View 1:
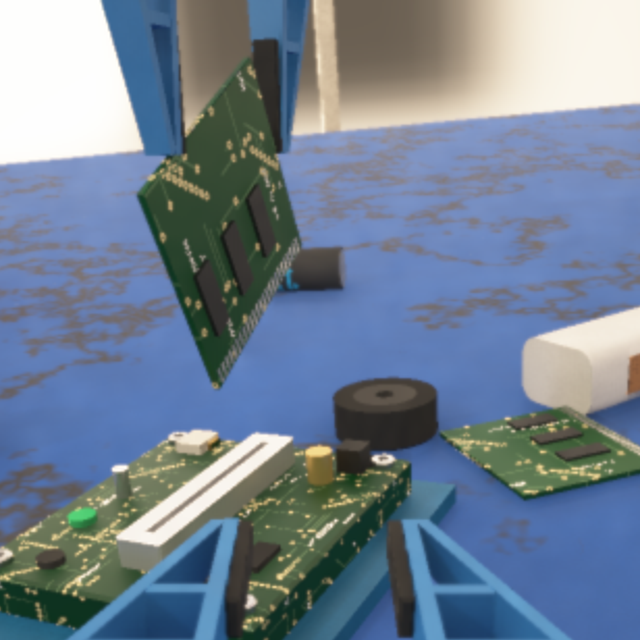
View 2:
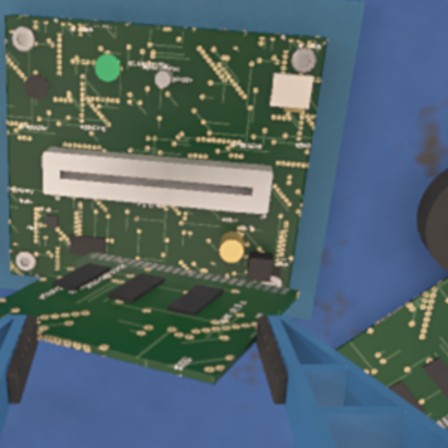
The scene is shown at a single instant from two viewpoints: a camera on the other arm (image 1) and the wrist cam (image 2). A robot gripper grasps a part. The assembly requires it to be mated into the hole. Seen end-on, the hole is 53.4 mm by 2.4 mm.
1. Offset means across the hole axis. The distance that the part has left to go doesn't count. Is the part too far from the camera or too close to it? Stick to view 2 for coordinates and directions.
Too far from the camera, by 8 mm.
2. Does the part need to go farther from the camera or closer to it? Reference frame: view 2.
Closer to the camera, by 8 mm.
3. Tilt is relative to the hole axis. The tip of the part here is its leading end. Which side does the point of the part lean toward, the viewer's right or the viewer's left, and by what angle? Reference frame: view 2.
The viewer's right, 21.4°
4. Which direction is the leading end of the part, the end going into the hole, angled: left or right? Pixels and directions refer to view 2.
right
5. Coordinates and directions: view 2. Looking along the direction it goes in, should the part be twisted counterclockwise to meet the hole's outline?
No.
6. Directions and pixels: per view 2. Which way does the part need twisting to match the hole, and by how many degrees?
Clockwise, 3.3°
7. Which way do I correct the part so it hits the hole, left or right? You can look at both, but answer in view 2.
left
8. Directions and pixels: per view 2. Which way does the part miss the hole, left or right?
right
